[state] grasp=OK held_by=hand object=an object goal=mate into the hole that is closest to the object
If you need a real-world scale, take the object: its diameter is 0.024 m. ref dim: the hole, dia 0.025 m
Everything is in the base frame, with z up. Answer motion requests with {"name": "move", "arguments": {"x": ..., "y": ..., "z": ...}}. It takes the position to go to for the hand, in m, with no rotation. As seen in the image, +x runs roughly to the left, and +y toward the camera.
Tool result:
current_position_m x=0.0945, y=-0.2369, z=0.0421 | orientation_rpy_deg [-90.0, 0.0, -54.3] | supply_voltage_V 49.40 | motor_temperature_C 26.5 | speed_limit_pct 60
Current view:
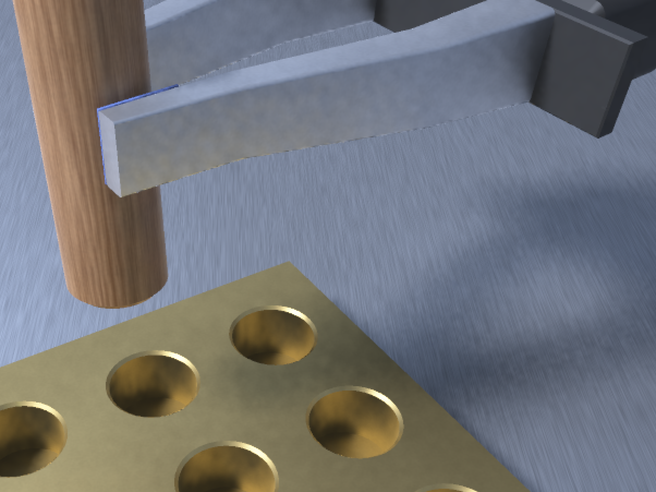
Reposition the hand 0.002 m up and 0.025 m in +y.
{"name": "move", "arguments": {"x": 0.0945, "y": -0.2119, "z": 0.0441}}
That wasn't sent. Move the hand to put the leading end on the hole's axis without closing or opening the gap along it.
{"name": "move", "arguments": {"x": 0.0894, "y": -0.2468, "z": 0.0421}}
